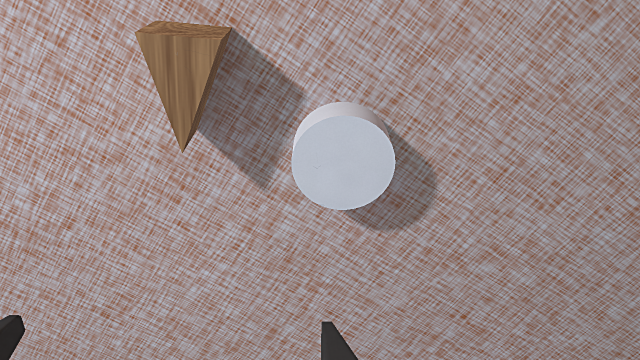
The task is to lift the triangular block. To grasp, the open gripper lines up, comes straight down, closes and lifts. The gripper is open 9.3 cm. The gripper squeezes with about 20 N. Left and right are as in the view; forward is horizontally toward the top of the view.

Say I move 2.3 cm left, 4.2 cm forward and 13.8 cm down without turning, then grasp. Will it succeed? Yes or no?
No

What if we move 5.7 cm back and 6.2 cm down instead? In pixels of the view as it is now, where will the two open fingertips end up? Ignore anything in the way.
[125, 322] and [321, 326]
